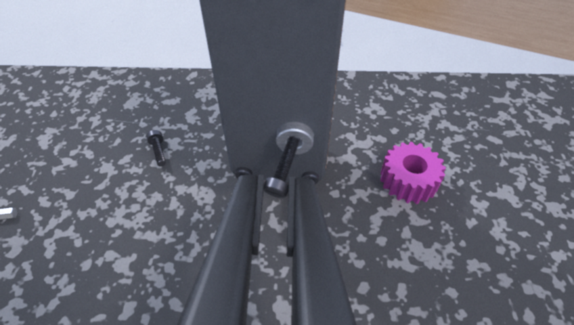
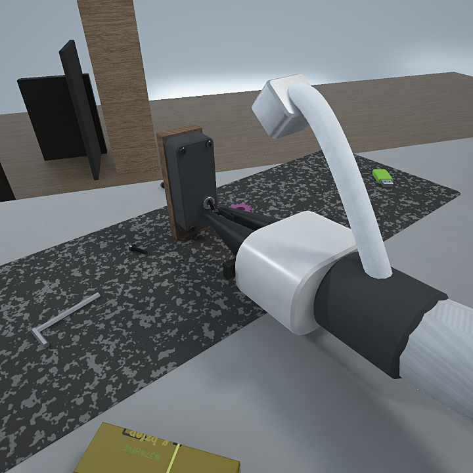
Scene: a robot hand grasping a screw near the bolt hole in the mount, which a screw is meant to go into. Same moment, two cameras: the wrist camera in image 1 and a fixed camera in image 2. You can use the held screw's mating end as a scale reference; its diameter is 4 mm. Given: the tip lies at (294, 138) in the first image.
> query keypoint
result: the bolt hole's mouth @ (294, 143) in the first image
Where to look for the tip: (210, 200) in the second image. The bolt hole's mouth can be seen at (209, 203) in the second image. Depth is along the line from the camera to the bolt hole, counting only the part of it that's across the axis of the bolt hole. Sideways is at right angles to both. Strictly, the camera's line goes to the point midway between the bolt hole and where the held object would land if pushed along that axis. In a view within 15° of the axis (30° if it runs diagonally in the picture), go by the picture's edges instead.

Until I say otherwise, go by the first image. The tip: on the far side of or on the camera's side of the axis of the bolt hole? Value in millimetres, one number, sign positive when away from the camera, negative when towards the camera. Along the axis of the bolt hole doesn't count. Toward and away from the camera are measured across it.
-3.9

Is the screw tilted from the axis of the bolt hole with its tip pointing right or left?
right

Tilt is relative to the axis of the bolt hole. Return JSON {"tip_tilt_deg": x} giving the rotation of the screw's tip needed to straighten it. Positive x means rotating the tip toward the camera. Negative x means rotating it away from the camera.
{"tip_tilt_deg": -15.6}
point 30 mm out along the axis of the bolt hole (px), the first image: (286, 221)
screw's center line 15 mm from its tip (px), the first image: (279, 180)
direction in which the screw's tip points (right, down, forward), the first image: [0.32, -0.86, 0.38]
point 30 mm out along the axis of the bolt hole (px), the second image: (226, 216)
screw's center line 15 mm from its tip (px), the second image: (214, 211)
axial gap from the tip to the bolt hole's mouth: 1.7 mm
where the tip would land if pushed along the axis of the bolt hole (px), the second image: (209, 199)
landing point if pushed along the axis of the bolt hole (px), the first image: (294, 135)

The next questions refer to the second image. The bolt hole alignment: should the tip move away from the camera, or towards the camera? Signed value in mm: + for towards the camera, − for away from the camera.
-2.9

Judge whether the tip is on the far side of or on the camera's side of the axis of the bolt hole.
camera's side
